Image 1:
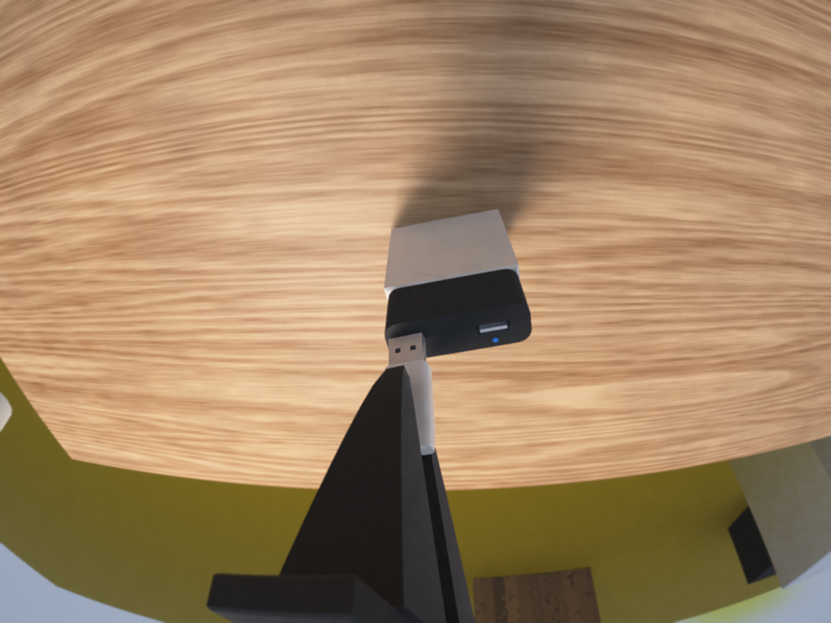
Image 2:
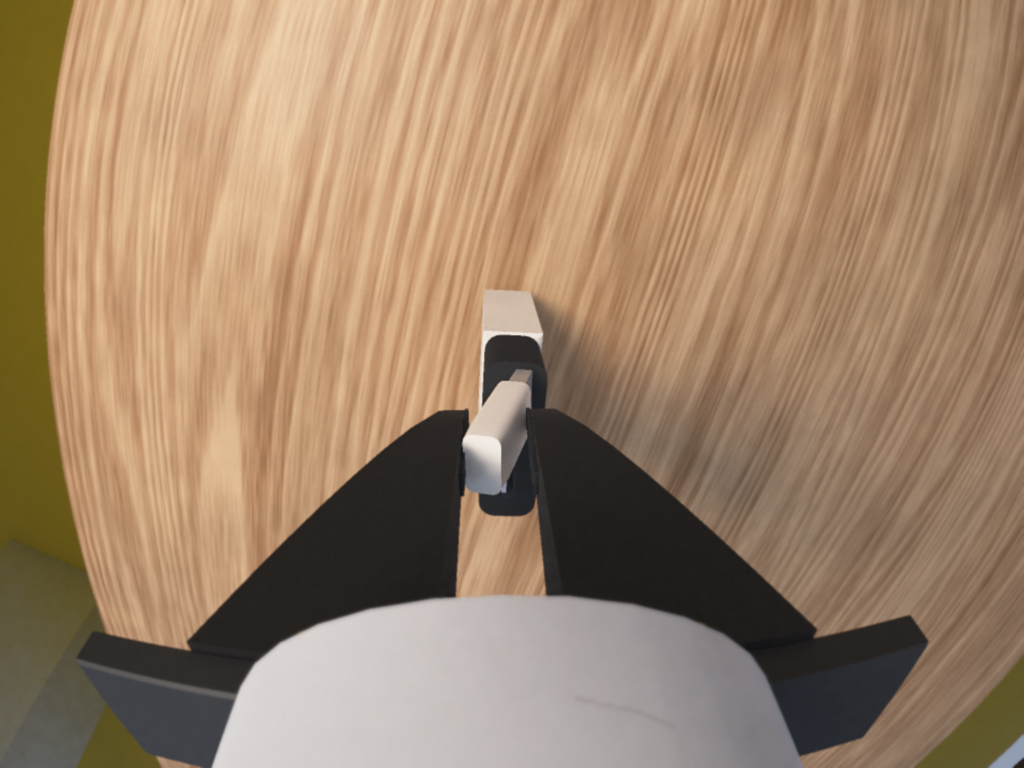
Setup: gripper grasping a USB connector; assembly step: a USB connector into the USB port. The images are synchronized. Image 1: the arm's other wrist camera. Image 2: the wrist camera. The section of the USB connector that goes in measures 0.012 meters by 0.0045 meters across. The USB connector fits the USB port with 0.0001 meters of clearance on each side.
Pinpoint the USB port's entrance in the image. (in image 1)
x=493, y=328

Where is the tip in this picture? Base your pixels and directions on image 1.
x=406, y=338

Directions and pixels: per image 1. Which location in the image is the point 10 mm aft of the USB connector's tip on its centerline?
x=407, y=363

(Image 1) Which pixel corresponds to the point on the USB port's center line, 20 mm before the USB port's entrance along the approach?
x=501, y=368

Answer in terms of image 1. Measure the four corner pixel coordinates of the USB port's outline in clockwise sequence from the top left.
x=475, y=326, x=510, y=319, x=511, y=330, x=477, y=336

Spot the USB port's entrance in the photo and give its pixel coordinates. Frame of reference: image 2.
x=507, y=480

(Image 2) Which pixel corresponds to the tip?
x=524, y=390

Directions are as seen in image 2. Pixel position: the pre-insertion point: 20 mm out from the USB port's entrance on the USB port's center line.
x=510, y=522

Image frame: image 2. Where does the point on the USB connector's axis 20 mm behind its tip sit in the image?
x=506, y=421

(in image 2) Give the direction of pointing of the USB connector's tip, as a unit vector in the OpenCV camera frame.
[0.23, -0.36, 0.90]

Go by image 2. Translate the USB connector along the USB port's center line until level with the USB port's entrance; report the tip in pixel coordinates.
x=523, y=388

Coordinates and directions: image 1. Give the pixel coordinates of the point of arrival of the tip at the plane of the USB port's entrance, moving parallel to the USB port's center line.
x=407, y=337

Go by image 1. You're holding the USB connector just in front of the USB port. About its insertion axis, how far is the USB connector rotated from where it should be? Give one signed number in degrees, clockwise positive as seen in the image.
-4°

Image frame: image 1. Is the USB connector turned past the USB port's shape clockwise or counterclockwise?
counterclockwise

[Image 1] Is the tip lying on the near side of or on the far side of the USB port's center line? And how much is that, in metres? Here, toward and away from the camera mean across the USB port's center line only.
0.001 m to the far side

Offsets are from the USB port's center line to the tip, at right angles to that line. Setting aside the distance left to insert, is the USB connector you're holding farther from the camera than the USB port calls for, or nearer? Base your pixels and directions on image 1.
Farther

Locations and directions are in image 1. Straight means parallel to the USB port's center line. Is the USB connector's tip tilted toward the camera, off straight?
Yes.

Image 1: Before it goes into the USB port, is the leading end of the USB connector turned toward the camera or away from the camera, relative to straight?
toward

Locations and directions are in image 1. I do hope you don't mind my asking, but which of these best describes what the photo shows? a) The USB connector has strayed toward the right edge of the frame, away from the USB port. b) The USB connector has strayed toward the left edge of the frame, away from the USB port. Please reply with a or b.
b

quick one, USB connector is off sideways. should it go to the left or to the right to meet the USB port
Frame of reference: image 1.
to the right

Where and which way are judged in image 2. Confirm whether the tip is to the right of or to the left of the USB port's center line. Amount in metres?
0.007 m right

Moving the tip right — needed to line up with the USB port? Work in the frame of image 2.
No

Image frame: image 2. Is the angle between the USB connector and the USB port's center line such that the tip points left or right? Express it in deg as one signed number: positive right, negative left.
15
